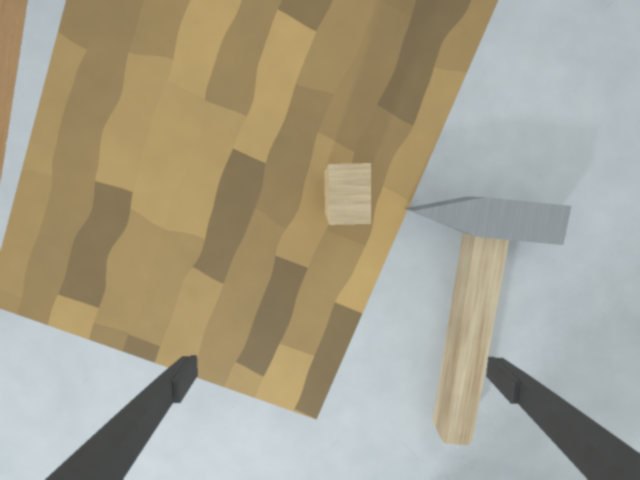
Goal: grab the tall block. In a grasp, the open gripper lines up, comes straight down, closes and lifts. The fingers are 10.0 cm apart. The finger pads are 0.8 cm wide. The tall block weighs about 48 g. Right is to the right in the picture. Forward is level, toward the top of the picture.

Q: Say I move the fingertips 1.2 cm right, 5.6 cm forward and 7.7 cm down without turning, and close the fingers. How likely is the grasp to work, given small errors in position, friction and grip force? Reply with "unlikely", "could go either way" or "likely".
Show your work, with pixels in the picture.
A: Open fingertips: (263, 195) and (445, 197)
Their height above the table: 10.5 cm
Way in: clear.
Between the pads: nothing. They close 1.0 cm short of it.
Answer: unlikely
